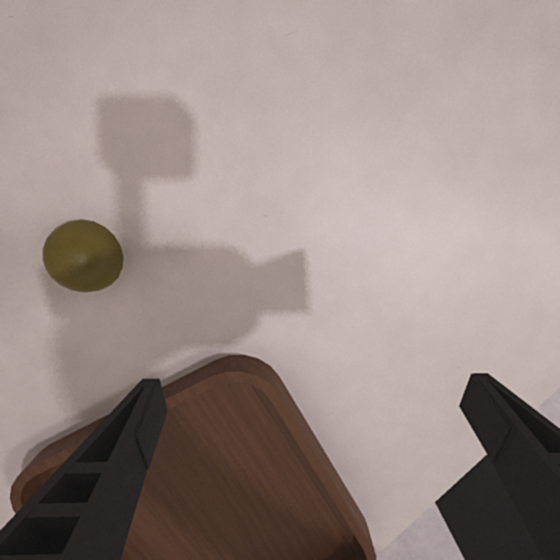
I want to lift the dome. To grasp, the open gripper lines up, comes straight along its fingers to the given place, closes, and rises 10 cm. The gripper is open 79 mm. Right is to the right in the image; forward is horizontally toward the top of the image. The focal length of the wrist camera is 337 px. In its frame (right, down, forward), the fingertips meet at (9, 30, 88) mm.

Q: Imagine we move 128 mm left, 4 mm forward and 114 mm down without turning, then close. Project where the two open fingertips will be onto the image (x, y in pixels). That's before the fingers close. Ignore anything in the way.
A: (4, 277) and (141, 276)

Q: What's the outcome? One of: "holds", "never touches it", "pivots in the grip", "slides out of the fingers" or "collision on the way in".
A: slides out of the fingers
